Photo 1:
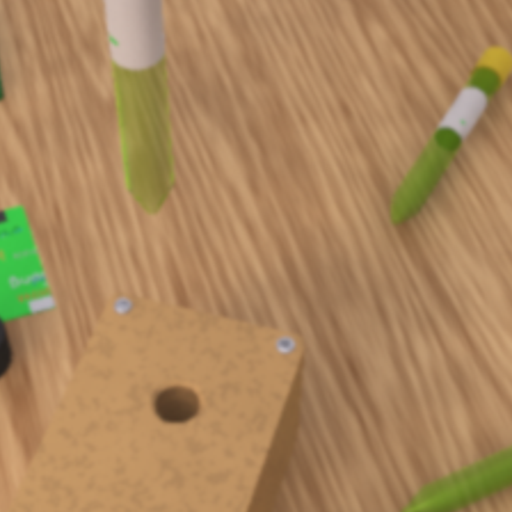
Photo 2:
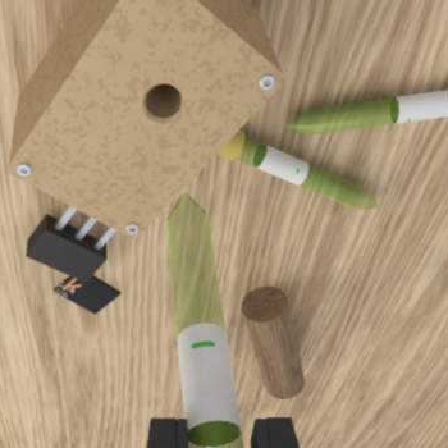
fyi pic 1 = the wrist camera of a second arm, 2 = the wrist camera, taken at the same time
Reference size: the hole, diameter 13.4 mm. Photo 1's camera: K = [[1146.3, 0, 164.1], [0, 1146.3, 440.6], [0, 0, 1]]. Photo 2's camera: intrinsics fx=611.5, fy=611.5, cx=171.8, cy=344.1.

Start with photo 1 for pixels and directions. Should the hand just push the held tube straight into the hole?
Not yet. Swing the held tube's back end 2.5 degrees away from the camera, pivoting on its leading end. Shift the held tube 2.1 mm right and 10.7 mm towards the camera. Then guide it straight in.
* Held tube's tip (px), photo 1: [152, 210]
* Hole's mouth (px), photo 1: [177, 401]
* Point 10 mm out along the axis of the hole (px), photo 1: [175, 381]
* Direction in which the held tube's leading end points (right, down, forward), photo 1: [0.05, 0.50, 0.86]
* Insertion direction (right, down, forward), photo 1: [0.06, 0.54, 0.84]
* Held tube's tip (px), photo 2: [184, 196]
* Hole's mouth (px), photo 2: [164, 103]
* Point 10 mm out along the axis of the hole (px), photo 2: [166, 118]
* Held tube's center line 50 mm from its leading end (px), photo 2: [202, 339]
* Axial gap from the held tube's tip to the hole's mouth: 68.4 mm
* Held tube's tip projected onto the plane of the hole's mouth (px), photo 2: [165, 74]
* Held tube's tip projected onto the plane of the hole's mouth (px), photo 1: [167, 372]
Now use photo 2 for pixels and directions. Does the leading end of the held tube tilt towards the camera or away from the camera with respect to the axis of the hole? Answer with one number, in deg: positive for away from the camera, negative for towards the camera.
-2.3
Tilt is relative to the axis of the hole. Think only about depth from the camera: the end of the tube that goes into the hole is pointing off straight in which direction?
Toward the camera
